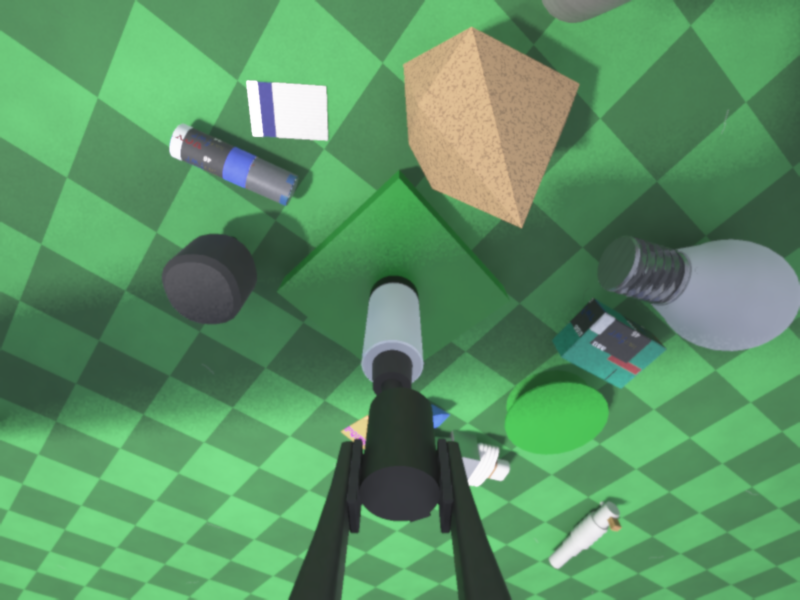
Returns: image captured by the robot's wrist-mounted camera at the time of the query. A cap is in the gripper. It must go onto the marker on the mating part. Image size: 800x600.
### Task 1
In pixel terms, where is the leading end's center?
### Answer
[400, 412]
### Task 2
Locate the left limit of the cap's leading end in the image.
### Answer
[368, 411]
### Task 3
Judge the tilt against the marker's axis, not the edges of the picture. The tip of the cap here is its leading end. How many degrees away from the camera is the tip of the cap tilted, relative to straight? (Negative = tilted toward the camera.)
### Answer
5°
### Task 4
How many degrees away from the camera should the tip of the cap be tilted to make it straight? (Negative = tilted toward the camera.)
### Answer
-5°
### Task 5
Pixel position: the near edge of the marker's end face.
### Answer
[391, 397]
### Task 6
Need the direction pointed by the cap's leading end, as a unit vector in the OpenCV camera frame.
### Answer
[0.01, -0.44, 0.90]
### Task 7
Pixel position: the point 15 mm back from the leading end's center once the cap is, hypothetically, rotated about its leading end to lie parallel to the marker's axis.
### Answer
[400, 454]
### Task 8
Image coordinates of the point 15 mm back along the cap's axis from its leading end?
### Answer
[400, 450]
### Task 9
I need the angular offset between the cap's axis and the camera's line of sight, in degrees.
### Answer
41
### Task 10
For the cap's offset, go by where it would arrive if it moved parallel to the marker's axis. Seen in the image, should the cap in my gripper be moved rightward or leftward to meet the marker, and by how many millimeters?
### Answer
Leftward, 3.0 mm
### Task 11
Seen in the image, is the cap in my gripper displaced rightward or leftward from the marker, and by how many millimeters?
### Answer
Rightward, 3.0 mm
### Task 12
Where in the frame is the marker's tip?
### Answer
[391, 402]
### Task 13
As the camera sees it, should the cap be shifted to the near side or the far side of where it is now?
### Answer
the far side
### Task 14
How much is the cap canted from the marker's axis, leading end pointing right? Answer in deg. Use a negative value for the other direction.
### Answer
+1
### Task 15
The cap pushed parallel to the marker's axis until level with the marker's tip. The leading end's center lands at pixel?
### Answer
[400, 384]
